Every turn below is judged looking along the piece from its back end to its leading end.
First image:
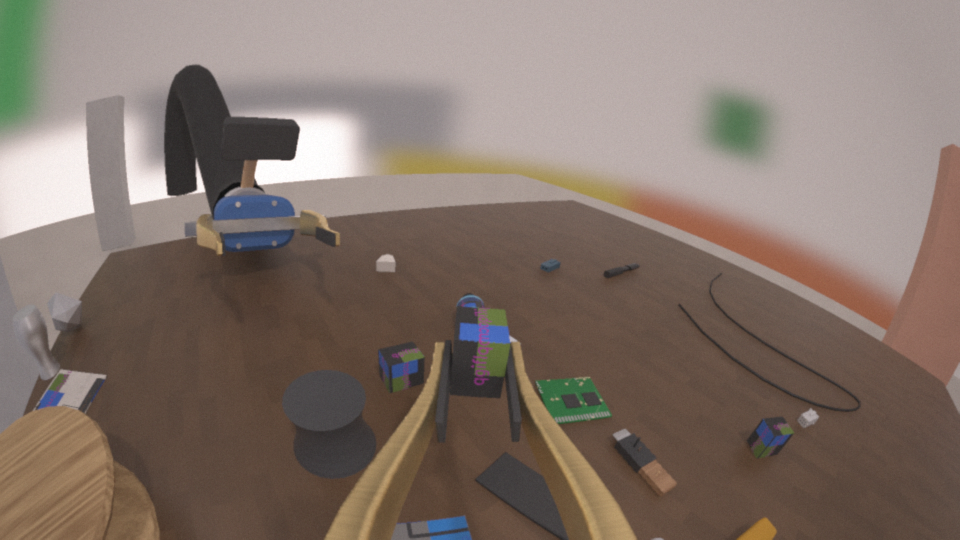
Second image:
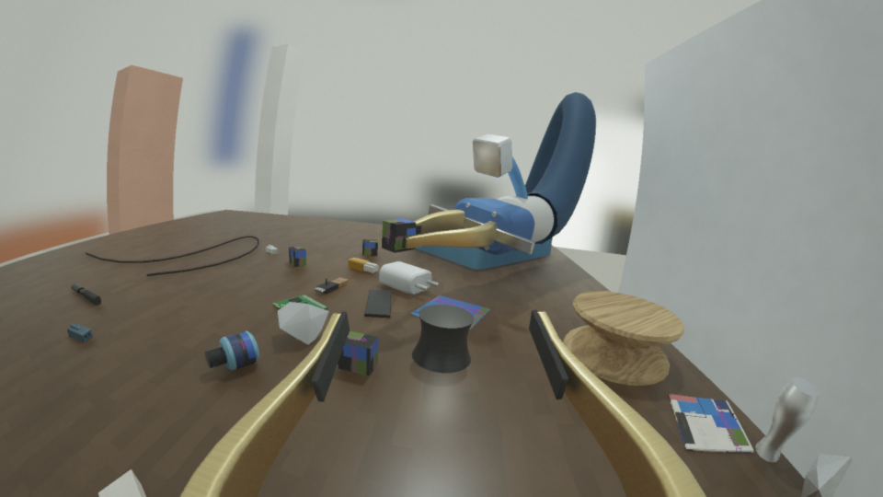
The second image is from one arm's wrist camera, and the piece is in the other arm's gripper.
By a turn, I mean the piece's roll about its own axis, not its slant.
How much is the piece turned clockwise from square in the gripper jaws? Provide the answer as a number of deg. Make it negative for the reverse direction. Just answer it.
6
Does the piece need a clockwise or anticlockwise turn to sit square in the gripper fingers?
anticlockwise
